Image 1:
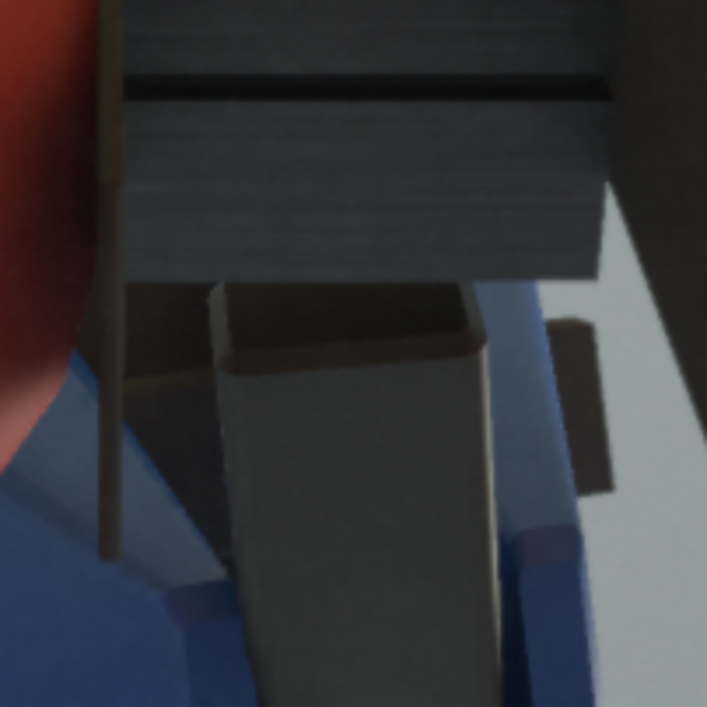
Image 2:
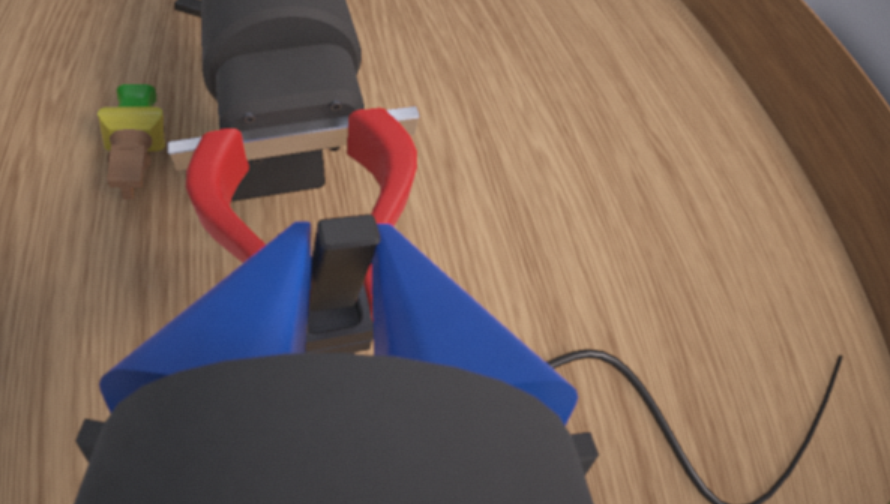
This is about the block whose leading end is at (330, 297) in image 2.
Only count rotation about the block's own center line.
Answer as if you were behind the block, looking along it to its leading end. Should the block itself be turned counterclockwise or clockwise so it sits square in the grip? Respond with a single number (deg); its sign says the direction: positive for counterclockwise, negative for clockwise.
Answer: -13
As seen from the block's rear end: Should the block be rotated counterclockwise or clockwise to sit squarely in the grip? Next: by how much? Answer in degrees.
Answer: clockwise, 13°
